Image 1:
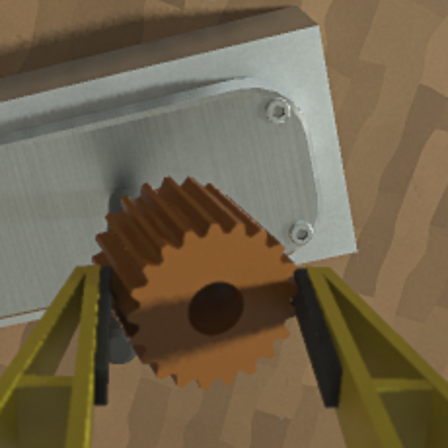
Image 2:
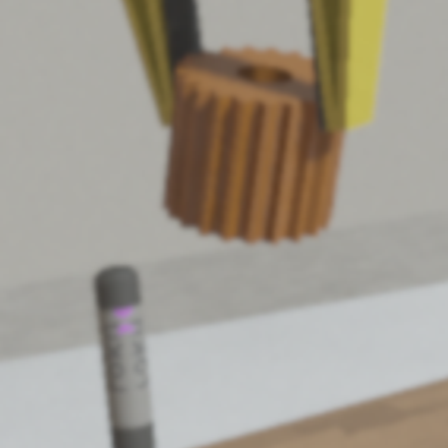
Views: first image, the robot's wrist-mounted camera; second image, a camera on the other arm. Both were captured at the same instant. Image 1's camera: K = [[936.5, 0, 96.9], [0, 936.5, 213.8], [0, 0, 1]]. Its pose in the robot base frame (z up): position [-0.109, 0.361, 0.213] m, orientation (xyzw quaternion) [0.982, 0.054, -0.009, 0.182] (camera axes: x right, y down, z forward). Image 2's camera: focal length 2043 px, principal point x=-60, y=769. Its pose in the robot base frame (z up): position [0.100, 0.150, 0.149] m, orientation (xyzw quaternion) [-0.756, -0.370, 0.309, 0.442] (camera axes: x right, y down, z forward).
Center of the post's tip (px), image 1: x=118, y=350
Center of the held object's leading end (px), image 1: x=169, y=252
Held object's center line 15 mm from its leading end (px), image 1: x=210, y=302
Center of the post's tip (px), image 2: x=114, y=268
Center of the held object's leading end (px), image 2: x=246, y=211
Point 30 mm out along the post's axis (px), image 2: x=87, y=8
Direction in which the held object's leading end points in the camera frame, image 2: [-0.04, 0.79, 0.61]
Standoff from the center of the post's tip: 3.6 mm
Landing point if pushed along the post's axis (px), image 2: x=248, y=240
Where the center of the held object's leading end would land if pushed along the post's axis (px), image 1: x=168, y=241
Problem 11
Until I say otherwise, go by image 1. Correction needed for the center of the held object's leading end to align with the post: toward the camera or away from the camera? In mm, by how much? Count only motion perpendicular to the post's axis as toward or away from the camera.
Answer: Away, 16.2 mm
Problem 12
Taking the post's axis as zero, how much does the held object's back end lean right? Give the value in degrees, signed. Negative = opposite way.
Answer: 16
